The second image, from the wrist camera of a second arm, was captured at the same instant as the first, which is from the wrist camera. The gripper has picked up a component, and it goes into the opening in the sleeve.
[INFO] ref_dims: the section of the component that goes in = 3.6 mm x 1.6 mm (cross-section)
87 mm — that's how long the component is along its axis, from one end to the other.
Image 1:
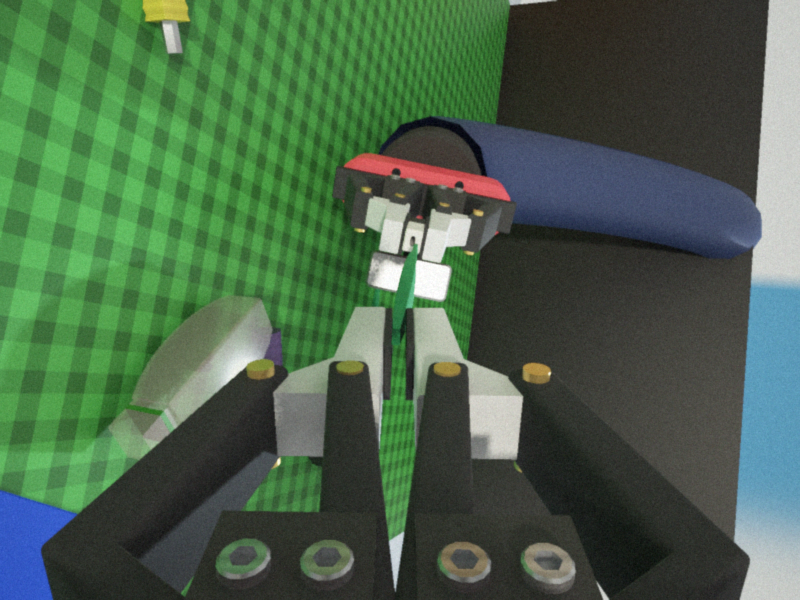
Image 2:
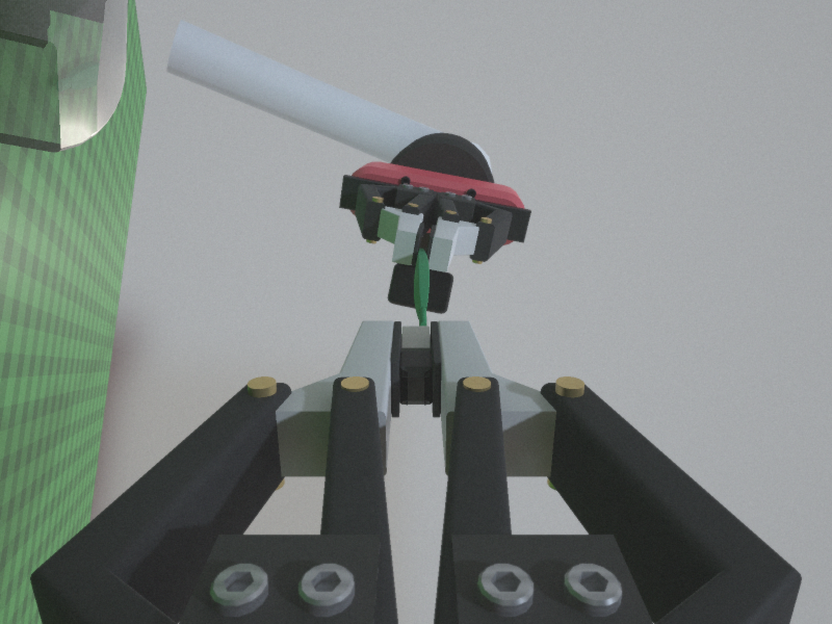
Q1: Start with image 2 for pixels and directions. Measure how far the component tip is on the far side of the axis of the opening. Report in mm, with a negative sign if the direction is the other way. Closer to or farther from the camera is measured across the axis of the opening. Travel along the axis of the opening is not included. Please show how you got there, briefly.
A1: Tip at (423, 328), opening at (416, 342)
Gap along the axis ≈ 8.2 mm
Pushed straight in, it lands at (423, 341)
Its miss has a component of 0.4 px closer to the camera
Scale that way ≈ 3.94 px/mm
Offset = 0.4 / 3.94 = 0.1 mm
Answer: -0.1
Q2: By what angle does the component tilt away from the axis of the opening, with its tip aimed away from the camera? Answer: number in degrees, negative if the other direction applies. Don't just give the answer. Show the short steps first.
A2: Tip at (423, 328)
50 mm back along its center line: (421, 277)
If it were straight, that would be at (421, 272)
The difference has a component of 4.7 px farther from the camera
At about 2.94 px/mm, that's 4.7 / 2.94 = 1.6 mm
Its tail end leans asin(1.6 / 50) = 2° that way, so its tip points closer to the camera
Answer: -2
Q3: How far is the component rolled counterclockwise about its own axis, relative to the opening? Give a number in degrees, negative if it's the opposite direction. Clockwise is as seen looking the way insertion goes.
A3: 10
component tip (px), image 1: (415, 248)
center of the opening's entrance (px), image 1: (412, 241)
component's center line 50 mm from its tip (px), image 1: (406, 288)
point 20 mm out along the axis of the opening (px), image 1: (408, 255)
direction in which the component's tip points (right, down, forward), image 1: [0.08, -0.30, 0.95]
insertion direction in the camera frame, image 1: [0.08, -0.33, 0.94]
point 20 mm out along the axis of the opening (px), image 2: (416, 312)
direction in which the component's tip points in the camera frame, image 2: [0.00, 0.31, -0.95]
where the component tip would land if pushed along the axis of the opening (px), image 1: (417, 242)
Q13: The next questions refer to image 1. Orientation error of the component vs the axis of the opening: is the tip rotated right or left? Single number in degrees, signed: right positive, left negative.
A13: 0
